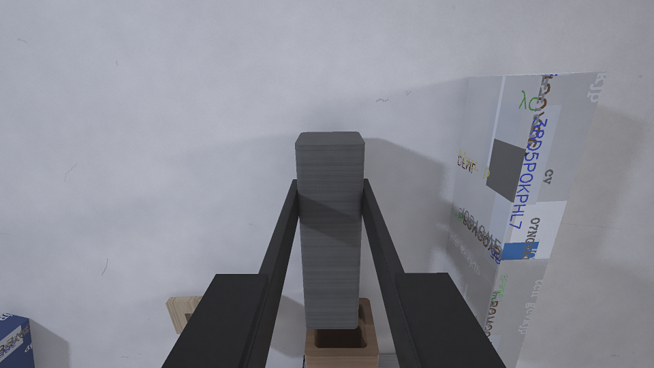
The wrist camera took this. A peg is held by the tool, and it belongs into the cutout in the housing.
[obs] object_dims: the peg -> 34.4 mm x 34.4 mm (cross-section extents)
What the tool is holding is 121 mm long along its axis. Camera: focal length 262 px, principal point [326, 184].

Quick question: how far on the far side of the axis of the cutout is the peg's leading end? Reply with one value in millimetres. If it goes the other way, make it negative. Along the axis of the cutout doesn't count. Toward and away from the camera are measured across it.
4.6
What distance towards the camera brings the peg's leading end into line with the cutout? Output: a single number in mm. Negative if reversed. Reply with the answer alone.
4.6
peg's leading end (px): [331, 307]
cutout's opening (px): [340, 323]
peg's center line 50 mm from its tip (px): [330, 248]
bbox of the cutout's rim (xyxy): [314, 304, 368, 347]
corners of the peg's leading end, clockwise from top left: [308, 289], [353, 289], [358, 329], [305, 329]
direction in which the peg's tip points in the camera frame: [0.01, 0.93, 0.36]
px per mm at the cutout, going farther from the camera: 1.2
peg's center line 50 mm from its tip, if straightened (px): [330, 248]
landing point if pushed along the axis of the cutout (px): [331, 318]
